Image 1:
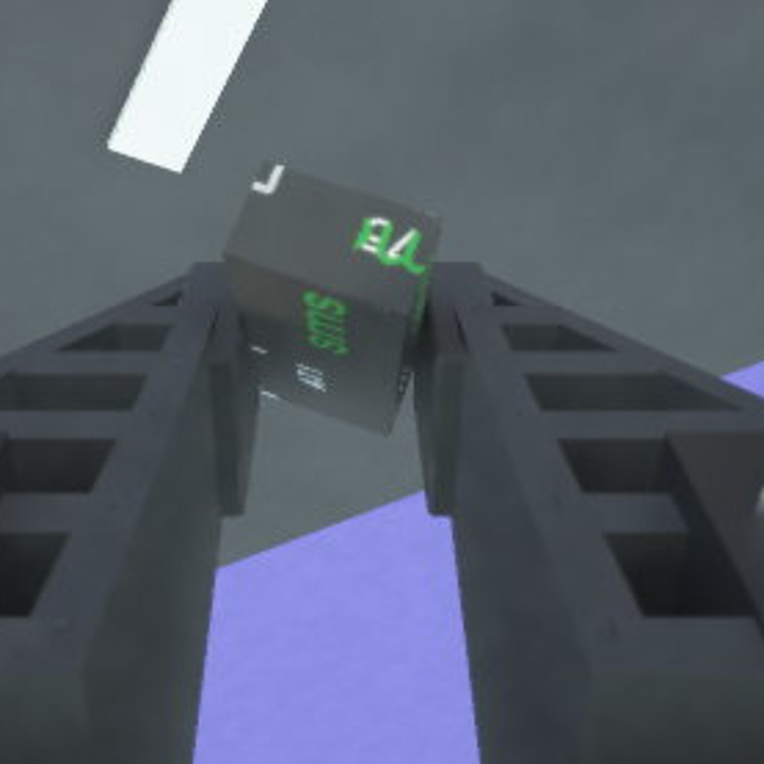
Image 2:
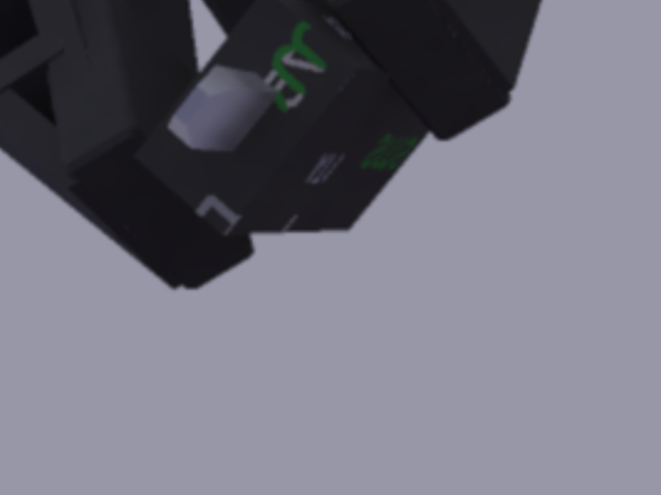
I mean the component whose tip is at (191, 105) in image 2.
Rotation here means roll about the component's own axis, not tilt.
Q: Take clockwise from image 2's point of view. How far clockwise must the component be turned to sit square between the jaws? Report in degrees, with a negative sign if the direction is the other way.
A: 20

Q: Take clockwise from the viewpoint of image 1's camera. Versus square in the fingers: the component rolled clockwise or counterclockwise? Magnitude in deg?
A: clockwise, 20°

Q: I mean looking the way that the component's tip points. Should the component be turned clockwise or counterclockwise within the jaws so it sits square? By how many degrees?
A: counterclockwise, 20°
